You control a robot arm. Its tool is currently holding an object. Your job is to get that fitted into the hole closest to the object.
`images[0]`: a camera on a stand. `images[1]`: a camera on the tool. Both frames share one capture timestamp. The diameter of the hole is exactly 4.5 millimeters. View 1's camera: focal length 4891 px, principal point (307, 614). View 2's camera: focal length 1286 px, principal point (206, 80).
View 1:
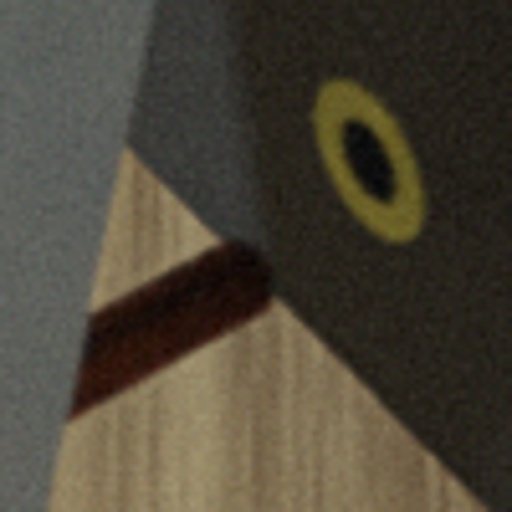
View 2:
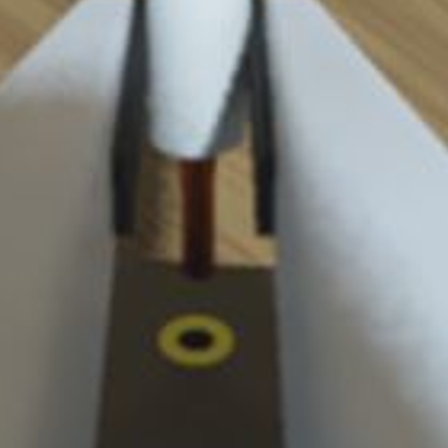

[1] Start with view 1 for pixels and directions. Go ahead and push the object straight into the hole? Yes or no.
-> No. Shift the object 2.1 mm toward the top of the picture and 2.7 mm toward the viewer. Then guide it straight in.
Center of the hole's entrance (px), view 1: (369, 160)
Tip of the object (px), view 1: (257, 269)
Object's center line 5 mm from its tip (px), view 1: (172, 316)
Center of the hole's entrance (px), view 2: (196, 340)
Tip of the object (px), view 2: (198, 274)
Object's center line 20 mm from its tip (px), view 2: (198, 116)
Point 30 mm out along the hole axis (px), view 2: (199, 105)
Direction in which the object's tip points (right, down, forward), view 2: [0.00, 0.90, 0.44]
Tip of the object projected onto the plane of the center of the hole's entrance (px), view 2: (197, 321)
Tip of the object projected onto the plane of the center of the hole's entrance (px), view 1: (366, 212)
